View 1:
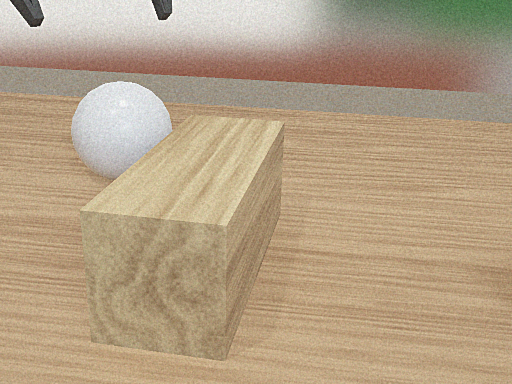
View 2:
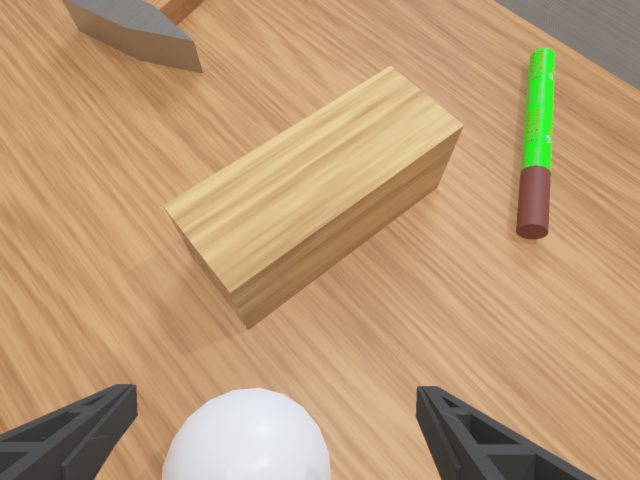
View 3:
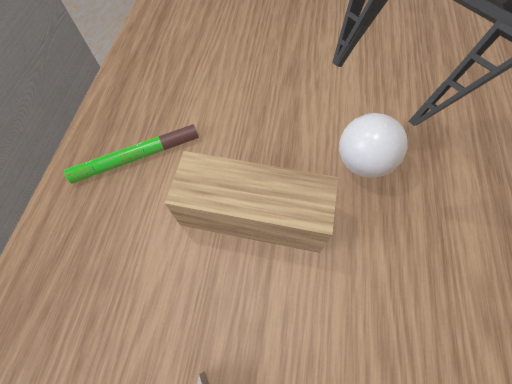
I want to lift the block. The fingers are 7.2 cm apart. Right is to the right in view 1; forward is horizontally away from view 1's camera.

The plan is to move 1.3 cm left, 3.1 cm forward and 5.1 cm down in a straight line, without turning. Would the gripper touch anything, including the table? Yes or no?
No
